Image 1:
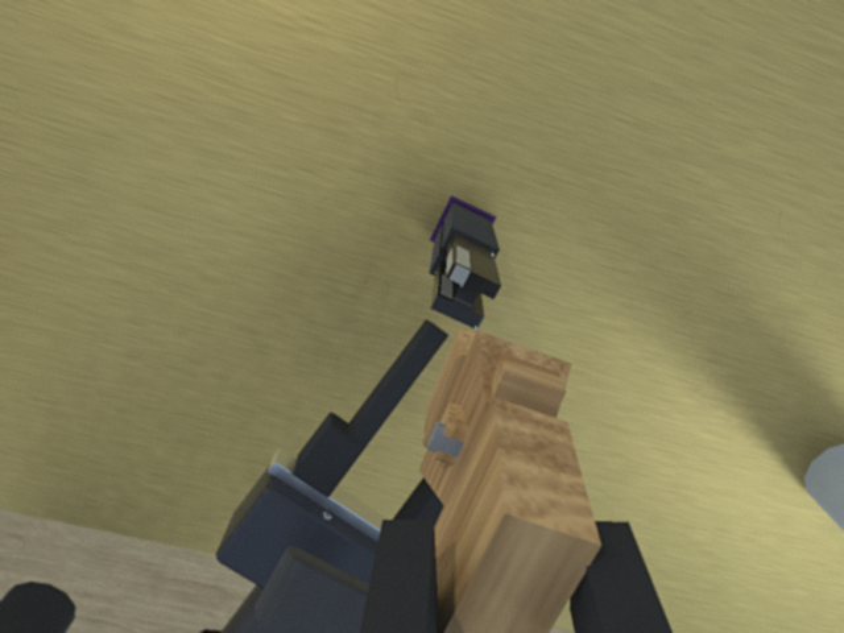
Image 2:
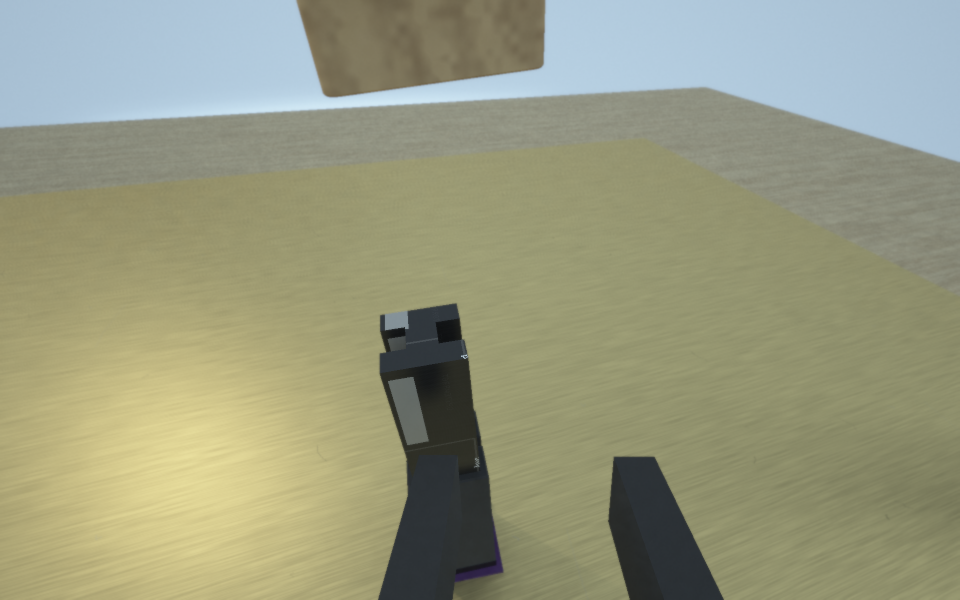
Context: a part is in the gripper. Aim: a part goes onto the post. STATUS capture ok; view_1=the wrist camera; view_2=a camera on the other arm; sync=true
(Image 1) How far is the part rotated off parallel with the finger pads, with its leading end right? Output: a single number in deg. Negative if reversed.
0
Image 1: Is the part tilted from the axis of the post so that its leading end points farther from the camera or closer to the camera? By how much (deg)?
0°
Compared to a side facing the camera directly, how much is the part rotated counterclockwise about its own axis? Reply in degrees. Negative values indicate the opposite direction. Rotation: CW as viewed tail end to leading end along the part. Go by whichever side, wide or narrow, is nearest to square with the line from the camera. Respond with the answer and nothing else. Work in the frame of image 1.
-26
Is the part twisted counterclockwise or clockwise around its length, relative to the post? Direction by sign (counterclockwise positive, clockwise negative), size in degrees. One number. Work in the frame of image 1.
6
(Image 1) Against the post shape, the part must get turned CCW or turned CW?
CW
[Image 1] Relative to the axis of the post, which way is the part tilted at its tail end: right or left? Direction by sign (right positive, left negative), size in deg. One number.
-1
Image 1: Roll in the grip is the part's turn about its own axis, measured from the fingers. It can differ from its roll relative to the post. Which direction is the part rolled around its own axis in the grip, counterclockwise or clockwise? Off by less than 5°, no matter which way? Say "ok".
clockwise
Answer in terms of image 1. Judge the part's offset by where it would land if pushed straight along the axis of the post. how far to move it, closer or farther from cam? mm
closer, 8.3 mm
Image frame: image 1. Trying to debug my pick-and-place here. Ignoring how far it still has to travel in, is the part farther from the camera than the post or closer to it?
Farther
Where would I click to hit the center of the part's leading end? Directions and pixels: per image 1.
(488, 386)
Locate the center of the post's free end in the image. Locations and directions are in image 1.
(465, 297)
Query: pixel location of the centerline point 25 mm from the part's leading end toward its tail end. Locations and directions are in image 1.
(492, 427)
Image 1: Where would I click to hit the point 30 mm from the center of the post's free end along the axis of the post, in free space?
(466, 322)
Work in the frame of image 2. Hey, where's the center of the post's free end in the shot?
(421, 335)
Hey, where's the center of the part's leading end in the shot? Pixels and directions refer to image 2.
(421, 64)
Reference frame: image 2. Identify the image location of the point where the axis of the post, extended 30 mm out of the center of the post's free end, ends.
(402, 242)
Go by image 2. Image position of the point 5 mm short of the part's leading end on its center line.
(417, 29)
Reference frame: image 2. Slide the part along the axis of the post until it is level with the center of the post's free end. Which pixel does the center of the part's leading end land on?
(456, 339)
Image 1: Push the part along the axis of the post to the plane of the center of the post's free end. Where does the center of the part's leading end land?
(480, 314)
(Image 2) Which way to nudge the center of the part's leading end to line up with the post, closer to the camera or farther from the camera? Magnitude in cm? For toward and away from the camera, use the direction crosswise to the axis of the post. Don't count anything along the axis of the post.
0.41 cm farther
